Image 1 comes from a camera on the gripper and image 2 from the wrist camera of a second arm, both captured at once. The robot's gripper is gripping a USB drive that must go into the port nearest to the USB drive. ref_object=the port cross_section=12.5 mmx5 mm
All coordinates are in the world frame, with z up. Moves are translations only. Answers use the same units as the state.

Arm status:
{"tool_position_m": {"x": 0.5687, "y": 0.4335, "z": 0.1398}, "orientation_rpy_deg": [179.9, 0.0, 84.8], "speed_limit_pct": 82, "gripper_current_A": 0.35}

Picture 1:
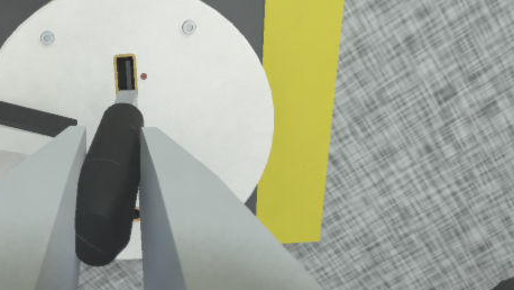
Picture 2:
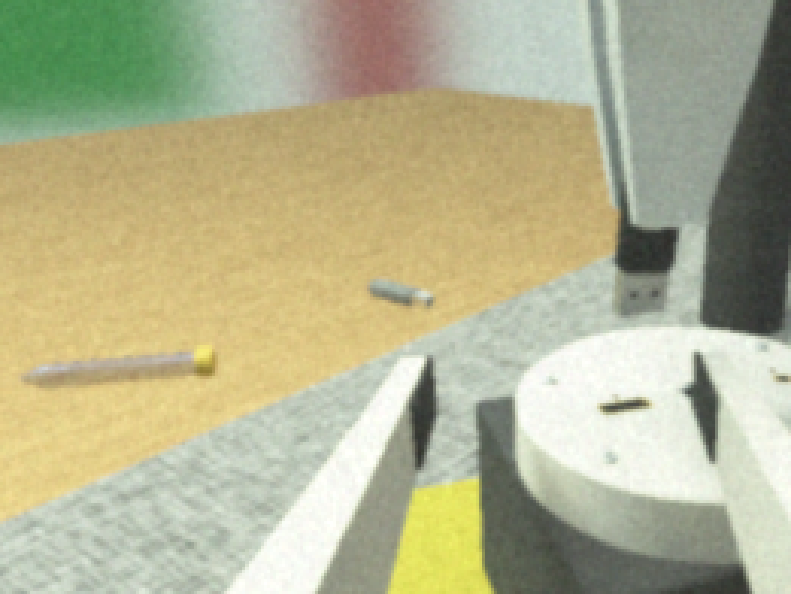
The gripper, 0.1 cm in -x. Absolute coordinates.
{"x": 0.5677, "y": 0.4335, "z": 0.1398}
